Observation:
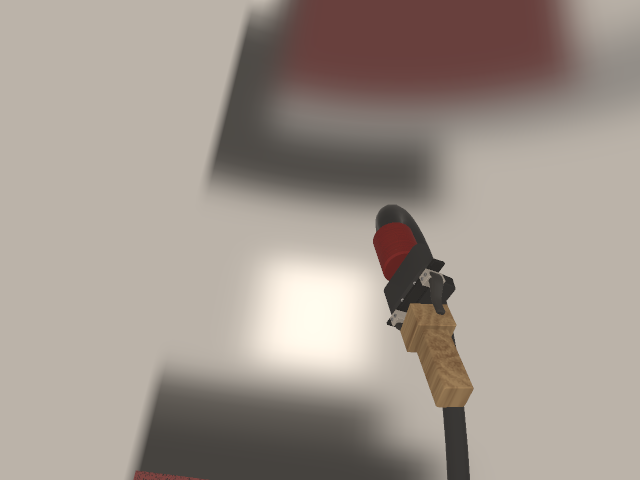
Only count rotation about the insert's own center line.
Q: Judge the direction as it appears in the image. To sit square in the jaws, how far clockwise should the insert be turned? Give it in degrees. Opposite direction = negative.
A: 16

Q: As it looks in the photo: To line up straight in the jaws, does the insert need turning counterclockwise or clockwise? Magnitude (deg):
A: clockwise, 16°

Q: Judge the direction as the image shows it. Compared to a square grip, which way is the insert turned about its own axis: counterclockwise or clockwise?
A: counterclockwise

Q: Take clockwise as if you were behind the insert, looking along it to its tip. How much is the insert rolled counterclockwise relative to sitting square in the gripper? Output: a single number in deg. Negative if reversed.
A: -16
